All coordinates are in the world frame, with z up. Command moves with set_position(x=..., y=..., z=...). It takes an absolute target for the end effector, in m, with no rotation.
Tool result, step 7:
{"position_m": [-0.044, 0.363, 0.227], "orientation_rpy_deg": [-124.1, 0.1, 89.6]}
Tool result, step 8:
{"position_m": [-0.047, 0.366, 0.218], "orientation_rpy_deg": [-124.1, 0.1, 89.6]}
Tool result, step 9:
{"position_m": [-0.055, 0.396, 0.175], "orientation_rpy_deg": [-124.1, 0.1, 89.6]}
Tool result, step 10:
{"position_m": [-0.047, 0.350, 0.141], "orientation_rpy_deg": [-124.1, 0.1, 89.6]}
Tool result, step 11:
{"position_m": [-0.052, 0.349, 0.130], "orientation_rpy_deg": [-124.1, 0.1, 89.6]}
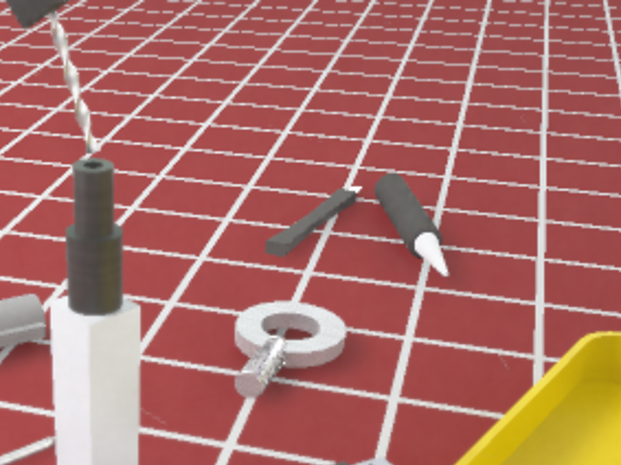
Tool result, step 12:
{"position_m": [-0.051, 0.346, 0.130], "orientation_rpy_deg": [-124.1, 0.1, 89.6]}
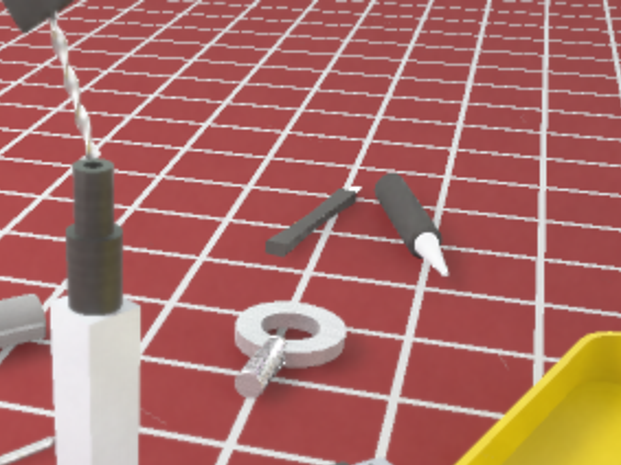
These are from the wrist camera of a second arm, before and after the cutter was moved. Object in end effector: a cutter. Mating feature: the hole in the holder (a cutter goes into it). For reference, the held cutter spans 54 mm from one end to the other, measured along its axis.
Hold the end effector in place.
set_position(x=-0.051, y=0.346, z=0.130)
